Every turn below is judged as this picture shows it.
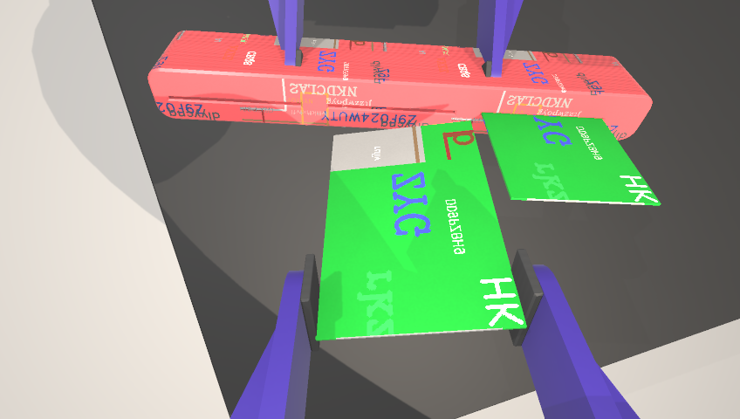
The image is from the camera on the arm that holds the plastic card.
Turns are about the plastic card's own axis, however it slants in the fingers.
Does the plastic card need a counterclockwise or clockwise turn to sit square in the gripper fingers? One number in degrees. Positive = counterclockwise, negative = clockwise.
-7
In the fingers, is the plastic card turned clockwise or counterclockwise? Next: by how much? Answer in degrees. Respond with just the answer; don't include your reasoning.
7 degrees counterclockwise
